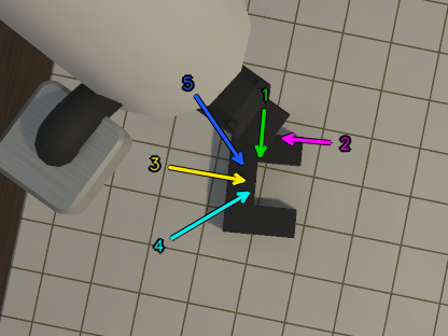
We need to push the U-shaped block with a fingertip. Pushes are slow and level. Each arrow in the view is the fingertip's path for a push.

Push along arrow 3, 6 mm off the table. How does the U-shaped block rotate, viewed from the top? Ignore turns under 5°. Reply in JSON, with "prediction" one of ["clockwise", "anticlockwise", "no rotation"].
{"prediction": "no rotation"}
